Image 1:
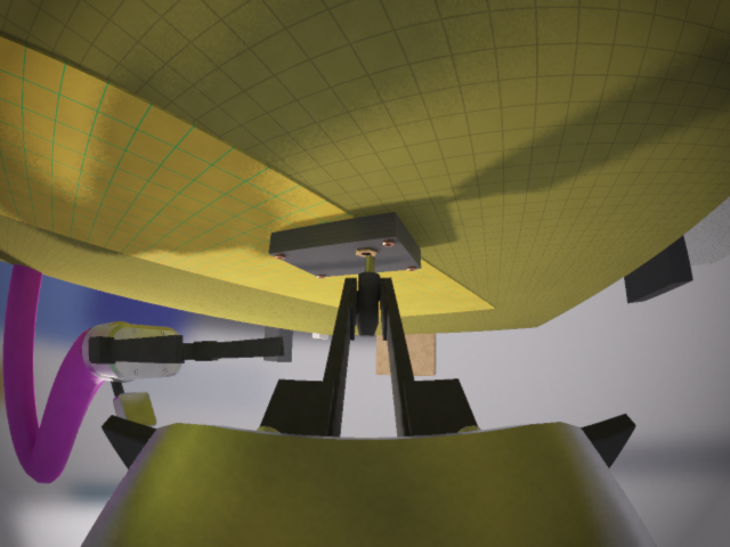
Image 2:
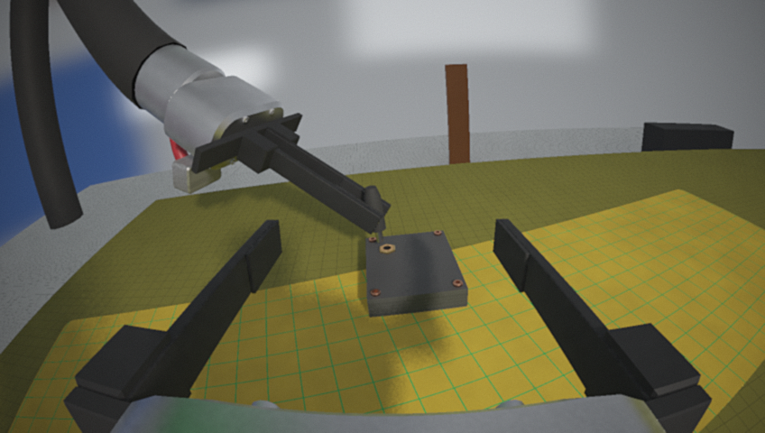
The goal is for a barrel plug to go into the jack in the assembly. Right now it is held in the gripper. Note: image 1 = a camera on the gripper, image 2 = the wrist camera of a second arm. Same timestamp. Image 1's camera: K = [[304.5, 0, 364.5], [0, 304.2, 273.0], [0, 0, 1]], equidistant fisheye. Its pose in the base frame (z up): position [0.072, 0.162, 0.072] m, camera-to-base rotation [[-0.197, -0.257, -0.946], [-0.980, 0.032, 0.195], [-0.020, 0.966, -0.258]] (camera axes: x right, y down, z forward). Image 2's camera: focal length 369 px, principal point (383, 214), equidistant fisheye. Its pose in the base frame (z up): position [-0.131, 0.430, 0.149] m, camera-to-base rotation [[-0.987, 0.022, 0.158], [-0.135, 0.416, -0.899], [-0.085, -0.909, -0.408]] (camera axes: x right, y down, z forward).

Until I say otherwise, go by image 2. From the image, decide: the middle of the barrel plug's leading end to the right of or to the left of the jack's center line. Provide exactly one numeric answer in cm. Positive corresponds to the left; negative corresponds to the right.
0.45

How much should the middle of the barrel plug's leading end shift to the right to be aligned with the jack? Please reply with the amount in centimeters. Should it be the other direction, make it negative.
0.45

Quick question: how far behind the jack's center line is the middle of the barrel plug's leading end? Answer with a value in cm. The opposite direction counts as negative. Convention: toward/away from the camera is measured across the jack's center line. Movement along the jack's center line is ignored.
0.41

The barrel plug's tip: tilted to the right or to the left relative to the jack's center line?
right
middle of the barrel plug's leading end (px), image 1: (370, 256)
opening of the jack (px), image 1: (366, 253)
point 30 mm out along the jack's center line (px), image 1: (365, 305)
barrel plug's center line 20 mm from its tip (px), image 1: (368, 291)
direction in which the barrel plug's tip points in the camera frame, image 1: [0.05, -0.95, 0.32]
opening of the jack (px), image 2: (387, 247)
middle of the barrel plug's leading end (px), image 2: (380, 241)
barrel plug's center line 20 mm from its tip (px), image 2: (376, 217)
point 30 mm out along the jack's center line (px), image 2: (383, 210)
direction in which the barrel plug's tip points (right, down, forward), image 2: [0.15, 0.90, 0.41]
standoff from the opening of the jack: 0.34 cm
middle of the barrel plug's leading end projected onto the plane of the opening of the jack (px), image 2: (380, 245)
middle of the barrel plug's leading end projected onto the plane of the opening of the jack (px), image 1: (370, 250)

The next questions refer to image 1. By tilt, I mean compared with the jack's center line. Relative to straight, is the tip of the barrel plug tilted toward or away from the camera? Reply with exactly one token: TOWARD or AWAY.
AWAY

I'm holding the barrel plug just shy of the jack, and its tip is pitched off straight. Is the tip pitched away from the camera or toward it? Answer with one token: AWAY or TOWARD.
AWAY

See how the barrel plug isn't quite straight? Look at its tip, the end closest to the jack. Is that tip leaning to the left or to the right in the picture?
Right

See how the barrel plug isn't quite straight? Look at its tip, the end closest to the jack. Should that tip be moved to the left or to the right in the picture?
Left
